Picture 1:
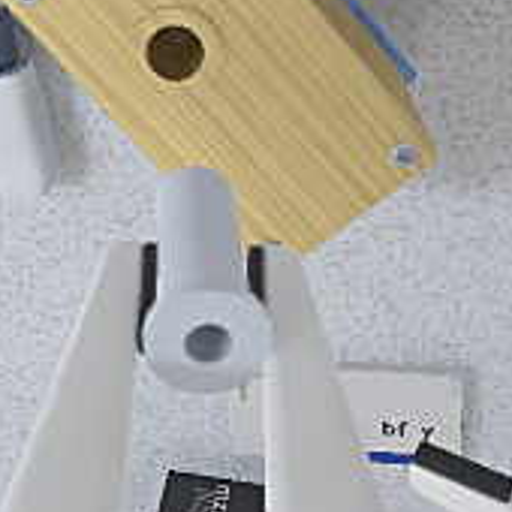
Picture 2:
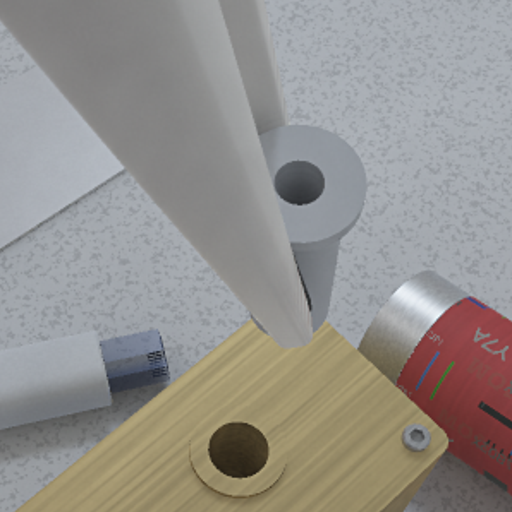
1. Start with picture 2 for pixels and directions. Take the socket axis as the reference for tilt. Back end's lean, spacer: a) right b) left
b
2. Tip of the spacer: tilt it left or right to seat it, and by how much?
Left by 5°
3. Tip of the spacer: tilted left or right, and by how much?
Right by 5°
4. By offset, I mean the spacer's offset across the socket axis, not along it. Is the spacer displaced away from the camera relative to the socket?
No
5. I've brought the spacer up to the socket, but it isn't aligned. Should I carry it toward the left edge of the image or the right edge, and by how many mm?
The left edge, 1 mm
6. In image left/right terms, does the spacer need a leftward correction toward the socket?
Yes
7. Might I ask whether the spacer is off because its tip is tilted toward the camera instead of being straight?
No
